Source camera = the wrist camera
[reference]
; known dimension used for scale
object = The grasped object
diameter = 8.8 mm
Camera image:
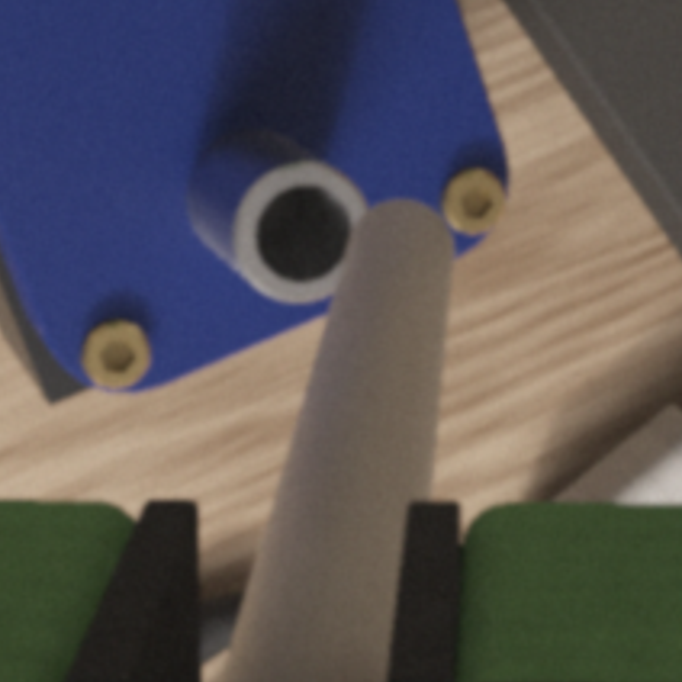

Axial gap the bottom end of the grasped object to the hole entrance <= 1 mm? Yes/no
No
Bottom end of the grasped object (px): [401, 251]
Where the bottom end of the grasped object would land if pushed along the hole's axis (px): [325, 199]
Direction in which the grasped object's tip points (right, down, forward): [-0.01, -0.20, 0.98]
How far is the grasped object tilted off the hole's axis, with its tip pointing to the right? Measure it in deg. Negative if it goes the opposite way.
21
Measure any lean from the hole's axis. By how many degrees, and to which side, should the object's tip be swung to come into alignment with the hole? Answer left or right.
21 degrees, left
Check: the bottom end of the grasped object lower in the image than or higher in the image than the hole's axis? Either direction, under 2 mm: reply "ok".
Higher
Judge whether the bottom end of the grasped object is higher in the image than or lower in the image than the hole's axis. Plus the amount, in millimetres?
Higher, 3.0 mm
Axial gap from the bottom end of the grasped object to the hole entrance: 22.1 mm
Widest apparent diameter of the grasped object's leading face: 106 px
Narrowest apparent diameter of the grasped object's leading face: 103 px
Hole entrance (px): [303, 233]
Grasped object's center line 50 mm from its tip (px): [367, 427]
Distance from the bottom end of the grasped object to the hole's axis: 3.7 mm
